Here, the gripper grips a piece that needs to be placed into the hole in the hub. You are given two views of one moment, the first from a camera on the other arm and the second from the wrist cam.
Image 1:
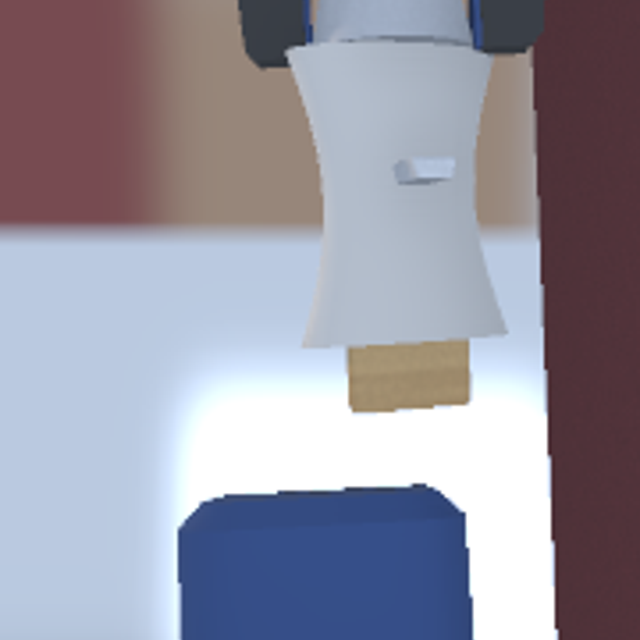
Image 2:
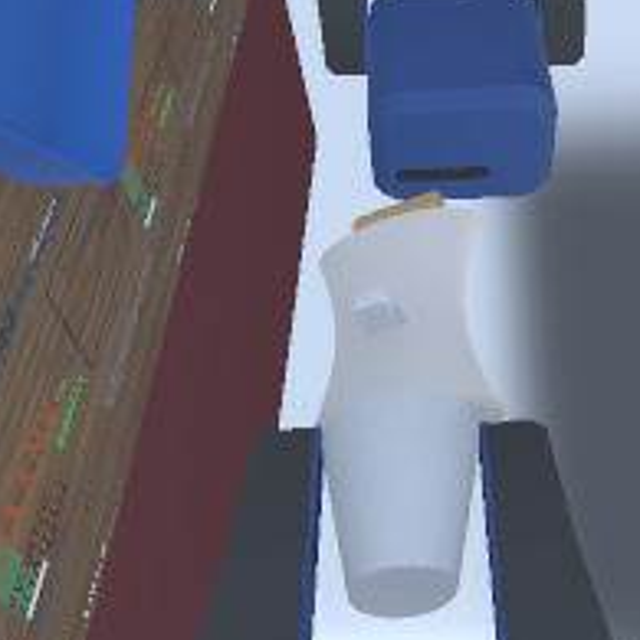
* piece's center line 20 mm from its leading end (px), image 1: [401, 222]
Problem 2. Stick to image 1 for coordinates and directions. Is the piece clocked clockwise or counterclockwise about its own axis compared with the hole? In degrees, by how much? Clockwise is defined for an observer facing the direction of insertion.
21° counterclockwise
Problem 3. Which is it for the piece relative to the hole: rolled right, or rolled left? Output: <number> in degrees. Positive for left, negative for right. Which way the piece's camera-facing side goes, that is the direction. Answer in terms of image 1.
-21
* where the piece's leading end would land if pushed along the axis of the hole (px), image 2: [397, 167]
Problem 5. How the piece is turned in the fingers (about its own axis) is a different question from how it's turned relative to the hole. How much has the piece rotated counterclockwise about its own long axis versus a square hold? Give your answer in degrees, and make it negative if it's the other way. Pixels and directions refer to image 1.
21
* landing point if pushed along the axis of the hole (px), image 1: [417, 487]
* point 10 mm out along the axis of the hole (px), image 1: [346, 396]
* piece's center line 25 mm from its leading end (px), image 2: [399, 344]
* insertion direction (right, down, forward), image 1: [0.05, 0.99, -0.16]
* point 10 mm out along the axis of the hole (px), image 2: [446, 225]
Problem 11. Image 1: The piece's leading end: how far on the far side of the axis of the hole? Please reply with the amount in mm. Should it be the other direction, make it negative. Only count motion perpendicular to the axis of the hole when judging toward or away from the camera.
-2
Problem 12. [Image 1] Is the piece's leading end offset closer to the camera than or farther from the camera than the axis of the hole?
closer
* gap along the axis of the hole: 8 mm
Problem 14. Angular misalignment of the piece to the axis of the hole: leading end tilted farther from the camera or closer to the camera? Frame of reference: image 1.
farther
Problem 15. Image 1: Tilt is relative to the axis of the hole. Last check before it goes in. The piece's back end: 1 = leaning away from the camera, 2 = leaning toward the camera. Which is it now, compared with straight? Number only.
2
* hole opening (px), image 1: [351, 489]
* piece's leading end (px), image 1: [411, 408]
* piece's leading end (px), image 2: [398, 209]
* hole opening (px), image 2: [442, 174]
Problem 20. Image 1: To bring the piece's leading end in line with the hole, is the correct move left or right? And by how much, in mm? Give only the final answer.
7 mm left
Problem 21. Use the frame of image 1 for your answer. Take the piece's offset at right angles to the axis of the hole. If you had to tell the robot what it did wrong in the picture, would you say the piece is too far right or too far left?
I'd say it's too far right.
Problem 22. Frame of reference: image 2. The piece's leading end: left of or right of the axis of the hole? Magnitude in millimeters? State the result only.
7 mm left
